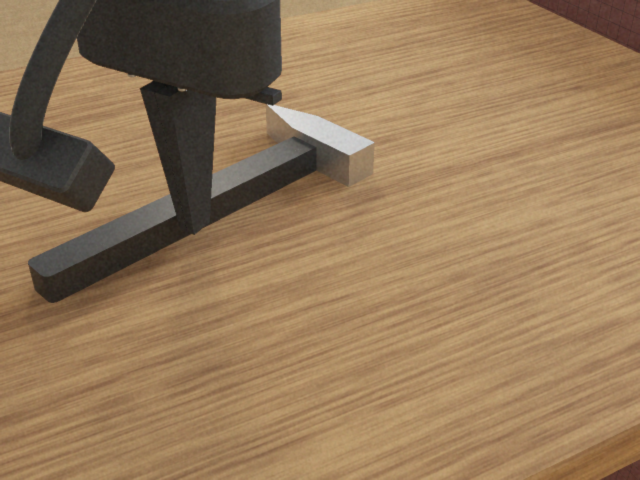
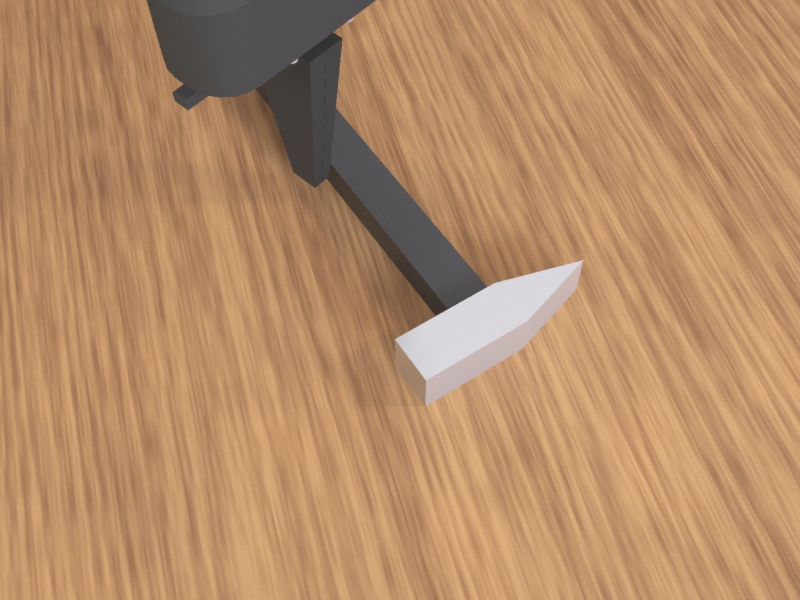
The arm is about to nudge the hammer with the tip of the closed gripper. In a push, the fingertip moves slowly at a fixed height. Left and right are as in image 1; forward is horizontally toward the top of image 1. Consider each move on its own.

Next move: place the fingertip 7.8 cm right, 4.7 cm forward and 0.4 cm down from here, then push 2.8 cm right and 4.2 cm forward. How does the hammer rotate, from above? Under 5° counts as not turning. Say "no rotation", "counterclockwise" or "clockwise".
counterclockwise

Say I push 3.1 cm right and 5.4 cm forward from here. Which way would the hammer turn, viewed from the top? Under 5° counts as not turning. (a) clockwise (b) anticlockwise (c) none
a

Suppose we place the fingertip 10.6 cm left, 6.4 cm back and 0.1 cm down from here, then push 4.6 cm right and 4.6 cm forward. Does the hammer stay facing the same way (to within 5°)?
Yes.

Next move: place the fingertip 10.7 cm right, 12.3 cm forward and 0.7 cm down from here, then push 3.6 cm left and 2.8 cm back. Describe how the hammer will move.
It slides along with almost no turn.
